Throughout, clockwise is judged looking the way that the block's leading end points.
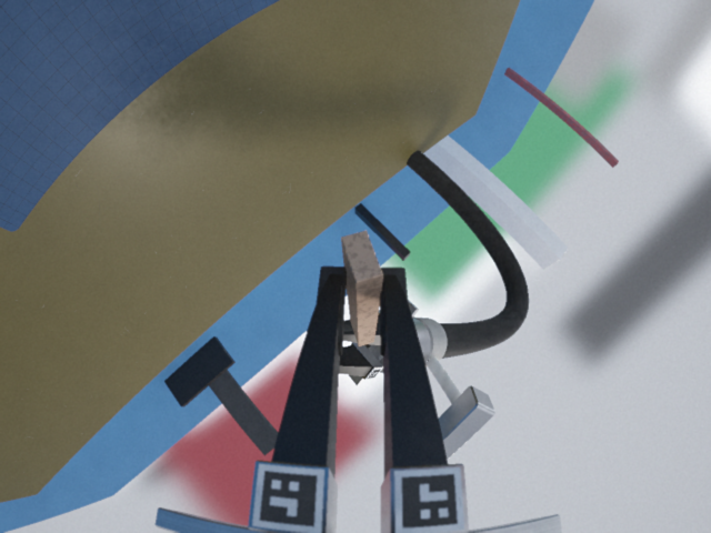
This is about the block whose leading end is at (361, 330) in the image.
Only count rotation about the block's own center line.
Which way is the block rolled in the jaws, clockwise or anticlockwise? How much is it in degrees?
18° anticlockwise

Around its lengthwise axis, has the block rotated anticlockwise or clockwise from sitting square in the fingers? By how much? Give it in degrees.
18° anticlockwise
